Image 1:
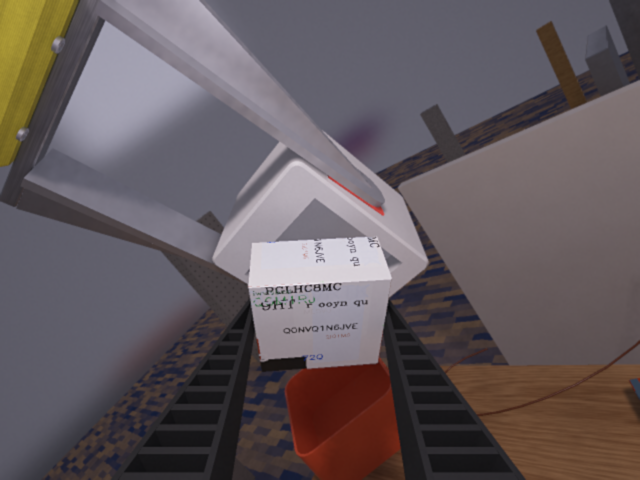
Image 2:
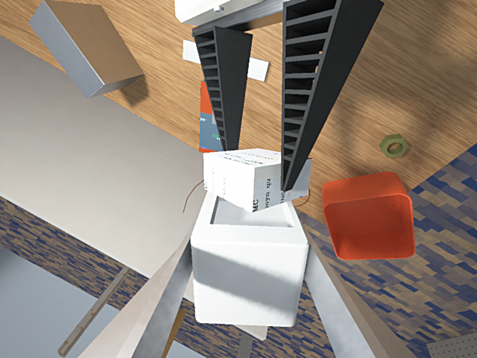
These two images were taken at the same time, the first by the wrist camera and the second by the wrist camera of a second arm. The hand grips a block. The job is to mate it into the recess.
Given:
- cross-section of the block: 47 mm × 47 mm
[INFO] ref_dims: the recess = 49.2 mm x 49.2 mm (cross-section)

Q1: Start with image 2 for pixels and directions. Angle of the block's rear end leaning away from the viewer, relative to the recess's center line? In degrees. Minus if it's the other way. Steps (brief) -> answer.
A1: If it were straight, the block would be seen about 65° from end-on
It's seen about 71° from end-on
Its rear end leans 71 - 65 = 6° away from the viewer, so its leading end points toward the viewer
=> 6

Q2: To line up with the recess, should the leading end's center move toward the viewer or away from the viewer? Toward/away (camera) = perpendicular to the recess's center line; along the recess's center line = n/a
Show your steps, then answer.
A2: Image 2: leading end at [255, 191], recess at [251, 205]
Image 1: leading end at [315, 284], recess at [322, 268]
Let g be the gap along the axis, d the offset away from image 2's camera, and s the offset to the right in image 2
s ≈ 1.9 mm
In image 2 it looks 8.5 mm out along the axis: 0.88 g + 0.48 d = 8.5
In image 1 it looks -3.0 mm across the axis (right is positive): 0.72 d - 0.69 s = -3.0
Solving: g = 10.9 mm, d = -2.3 mm
=> Away

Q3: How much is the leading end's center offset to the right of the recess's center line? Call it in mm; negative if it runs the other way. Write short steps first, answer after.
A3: Leading end at [255, 191], recess at [251, 205]
Gap along the axis ≈ 10.9 mm
Pushed straight in, it lands at [254, 206]
Its miss has a component of 2.9 px to the right
Scale that way ≈ 1.5 px/mm
Offset = 2.9 / 1.5 = 1.9 mm
=> 1.9
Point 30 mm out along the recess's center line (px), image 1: [323, 318]
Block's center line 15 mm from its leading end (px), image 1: [318, 312]
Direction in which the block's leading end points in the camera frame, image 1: [-0.09, -0.60, 0.79]
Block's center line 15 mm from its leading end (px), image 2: [256, 169]
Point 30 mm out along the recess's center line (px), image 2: [253, 162]
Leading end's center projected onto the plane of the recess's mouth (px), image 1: [315, 268]
